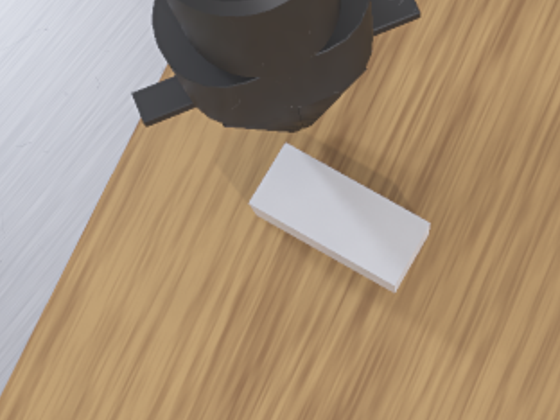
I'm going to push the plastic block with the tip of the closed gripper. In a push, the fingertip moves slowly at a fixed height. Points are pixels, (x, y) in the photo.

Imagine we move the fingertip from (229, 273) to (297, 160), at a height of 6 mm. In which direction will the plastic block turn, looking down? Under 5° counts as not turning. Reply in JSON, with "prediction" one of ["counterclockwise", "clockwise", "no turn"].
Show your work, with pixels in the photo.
In the photo, it goes mostly up.
The center of mass is at (341, 219).
The push's line passes left of the center of mass.
Pushing up, left of the center of mass, turns it clockwise.
Answer: {"prediction": "clockwise"}
